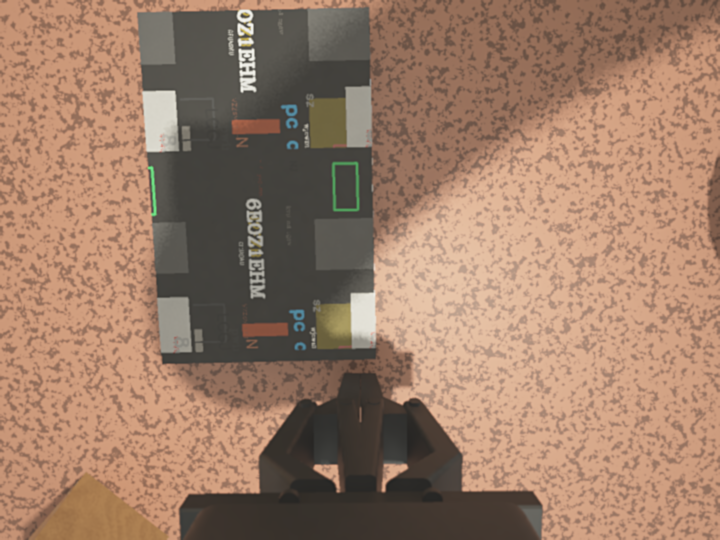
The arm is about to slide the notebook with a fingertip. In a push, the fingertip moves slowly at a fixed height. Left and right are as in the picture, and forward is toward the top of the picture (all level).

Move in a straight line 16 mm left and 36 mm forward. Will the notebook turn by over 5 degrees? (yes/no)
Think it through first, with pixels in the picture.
The push goes from [360, 392] to [325, 319].
In the picture, it goes mostly up.
The center of mass is at [265, 195].
The push's line passes through the center of mass.
Pushing up, through the center of mass, slides it with almost no turn.
Answer: no
